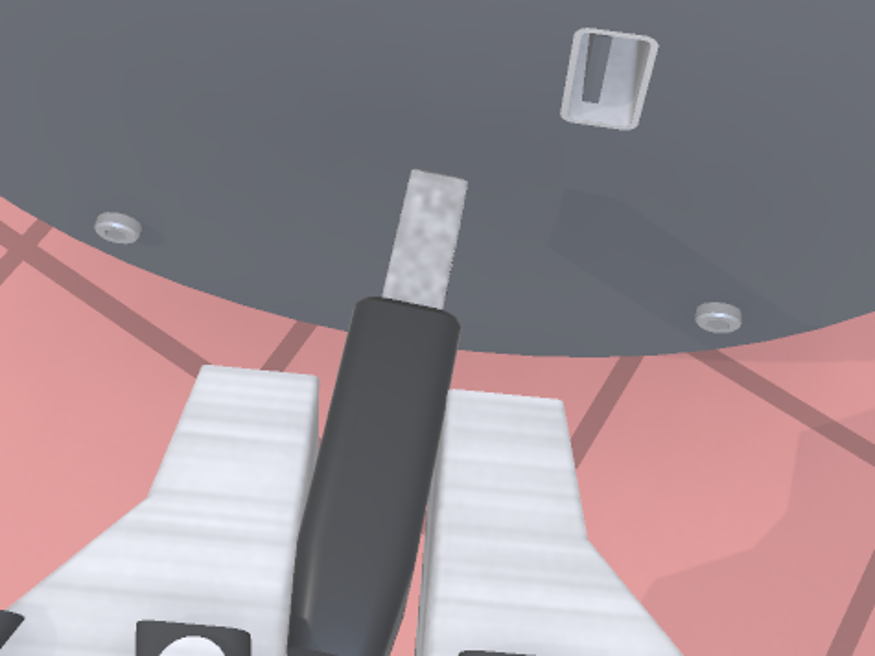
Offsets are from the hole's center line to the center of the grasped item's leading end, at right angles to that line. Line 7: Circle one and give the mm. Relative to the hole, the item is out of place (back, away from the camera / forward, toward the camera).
Back, away from the camera, 12 mm
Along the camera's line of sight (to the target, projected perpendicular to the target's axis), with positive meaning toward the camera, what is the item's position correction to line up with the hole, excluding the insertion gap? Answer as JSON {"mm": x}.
{"mm": 12}
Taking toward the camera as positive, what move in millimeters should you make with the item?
12 mm
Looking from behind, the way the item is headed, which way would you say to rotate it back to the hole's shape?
Counterclockwise.
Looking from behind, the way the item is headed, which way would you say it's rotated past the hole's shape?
Clockwise.
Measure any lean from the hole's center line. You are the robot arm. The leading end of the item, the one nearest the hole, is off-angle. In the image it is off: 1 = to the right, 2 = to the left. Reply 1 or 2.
1
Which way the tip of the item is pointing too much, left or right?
It points too much to the right.
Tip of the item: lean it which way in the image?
Left
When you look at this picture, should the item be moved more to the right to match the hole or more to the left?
right
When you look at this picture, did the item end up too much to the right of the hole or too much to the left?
left
